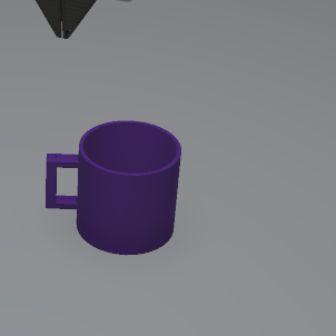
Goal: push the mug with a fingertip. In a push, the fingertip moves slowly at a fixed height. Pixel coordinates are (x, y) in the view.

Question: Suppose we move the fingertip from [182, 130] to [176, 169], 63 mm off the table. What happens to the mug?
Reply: It slides, and turns clockwise by about 25° (seen from above).
